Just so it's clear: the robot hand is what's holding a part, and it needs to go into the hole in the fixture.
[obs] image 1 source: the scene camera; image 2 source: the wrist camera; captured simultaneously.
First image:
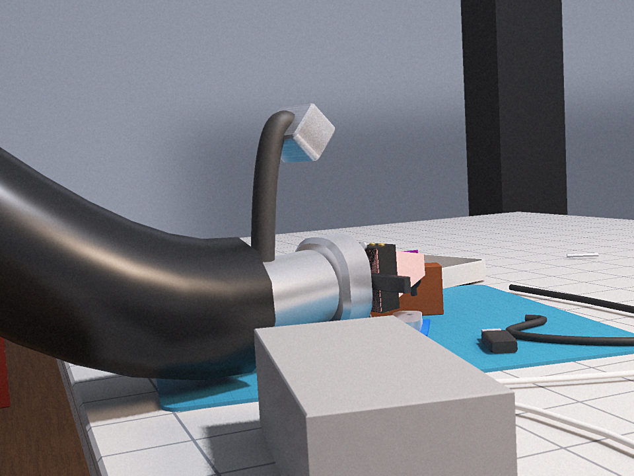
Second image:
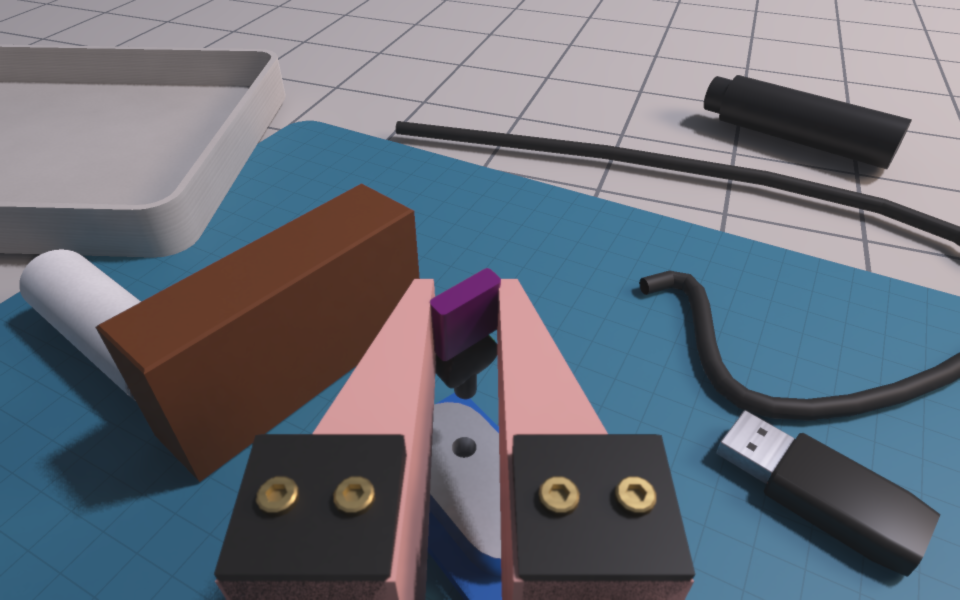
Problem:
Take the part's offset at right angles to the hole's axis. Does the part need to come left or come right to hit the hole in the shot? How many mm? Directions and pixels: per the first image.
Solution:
Left, 3.6 mm
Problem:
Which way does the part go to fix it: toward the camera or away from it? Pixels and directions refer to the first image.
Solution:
Toward the camera, 3.4 mm.
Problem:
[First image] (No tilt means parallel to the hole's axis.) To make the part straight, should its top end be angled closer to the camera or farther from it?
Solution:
It should be angled farther from the camera.
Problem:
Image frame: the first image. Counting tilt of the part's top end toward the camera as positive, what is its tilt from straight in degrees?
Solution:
7°
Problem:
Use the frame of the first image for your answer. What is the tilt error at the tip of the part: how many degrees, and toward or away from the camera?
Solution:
7° away from the camera
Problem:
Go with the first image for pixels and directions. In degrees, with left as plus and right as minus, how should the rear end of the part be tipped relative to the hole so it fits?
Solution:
-5°
